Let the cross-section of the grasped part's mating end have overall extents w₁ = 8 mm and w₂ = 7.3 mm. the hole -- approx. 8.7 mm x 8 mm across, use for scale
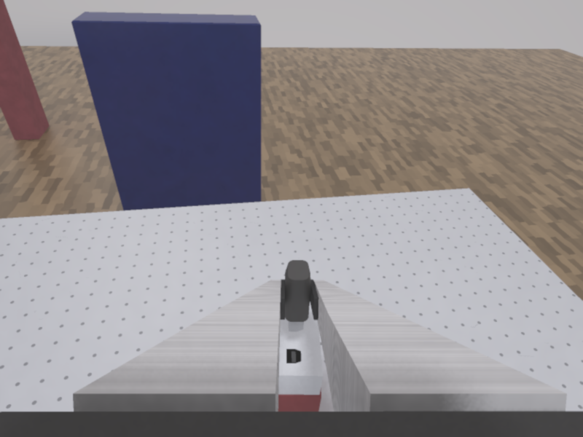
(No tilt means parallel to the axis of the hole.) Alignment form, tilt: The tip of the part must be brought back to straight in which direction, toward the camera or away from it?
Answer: The tip must be brought back 2.4° toward the camera.
